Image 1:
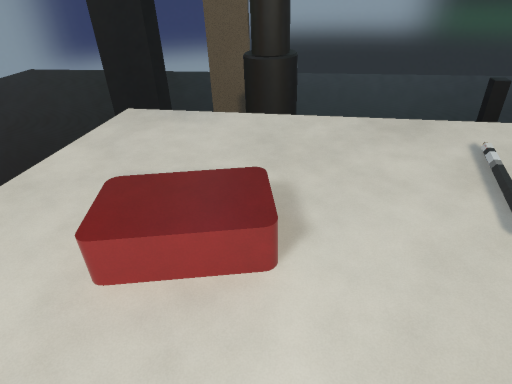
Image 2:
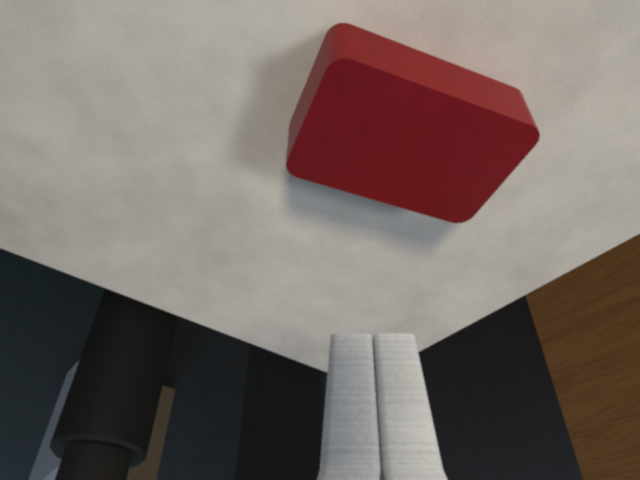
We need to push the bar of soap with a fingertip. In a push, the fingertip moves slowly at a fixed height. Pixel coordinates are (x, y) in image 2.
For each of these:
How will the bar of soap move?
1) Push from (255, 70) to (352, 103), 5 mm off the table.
It slides along with almost no turn.
